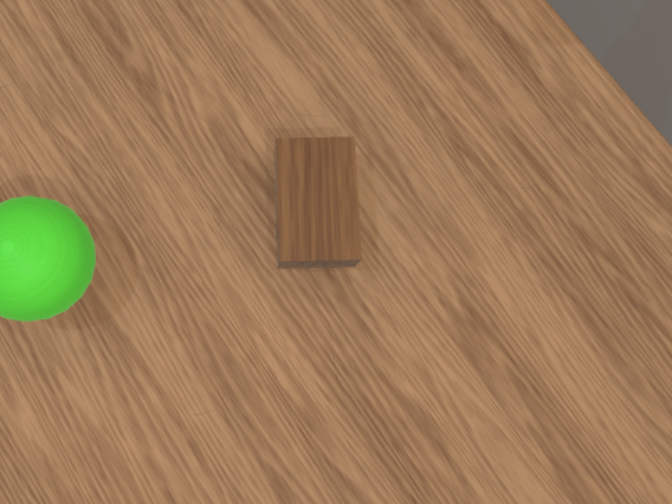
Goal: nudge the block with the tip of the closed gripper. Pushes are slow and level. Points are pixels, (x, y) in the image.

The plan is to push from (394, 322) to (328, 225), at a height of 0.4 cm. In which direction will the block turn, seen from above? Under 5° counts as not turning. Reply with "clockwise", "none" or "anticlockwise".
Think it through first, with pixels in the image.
In the image, it goes mostly up.
The center of mass is at (315, 203). Projected to the push's height, it's at (314, 207).
The push's line passes through the center of mass.
Pushing up, through the center of mass, slides it with almost no turn.
Answer: none
